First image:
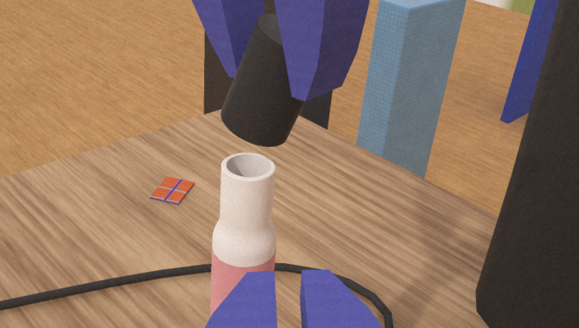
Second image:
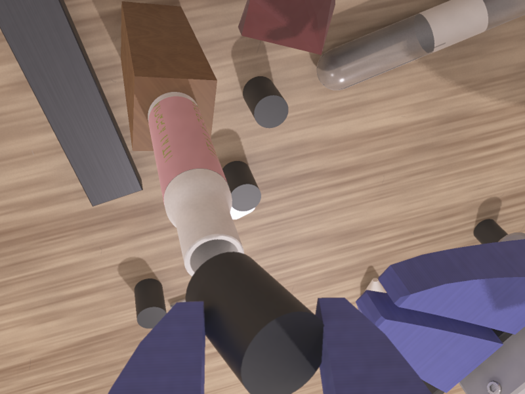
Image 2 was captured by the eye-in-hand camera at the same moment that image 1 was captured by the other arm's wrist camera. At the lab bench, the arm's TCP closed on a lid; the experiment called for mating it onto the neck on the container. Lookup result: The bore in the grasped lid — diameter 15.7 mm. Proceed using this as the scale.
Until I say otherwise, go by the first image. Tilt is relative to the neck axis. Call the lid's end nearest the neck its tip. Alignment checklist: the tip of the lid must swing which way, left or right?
right
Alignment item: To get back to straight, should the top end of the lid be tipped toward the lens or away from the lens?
The top end should be tipped 5.8° away from the lens.
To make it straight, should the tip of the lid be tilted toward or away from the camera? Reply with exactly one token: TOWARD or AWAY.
TOWARD
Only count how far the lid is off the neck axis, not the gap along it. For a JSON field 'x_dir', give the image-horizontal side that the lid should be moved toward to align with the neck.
left
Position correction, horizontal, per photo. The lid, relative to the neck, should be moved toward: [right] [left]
Left
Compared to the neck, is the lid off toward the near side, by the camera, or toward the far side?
Toward the far side, 1 mm.
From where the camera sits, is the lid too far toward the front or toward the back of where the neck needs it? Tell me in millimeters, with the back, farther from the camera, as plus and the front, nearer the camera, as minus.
+1 mm
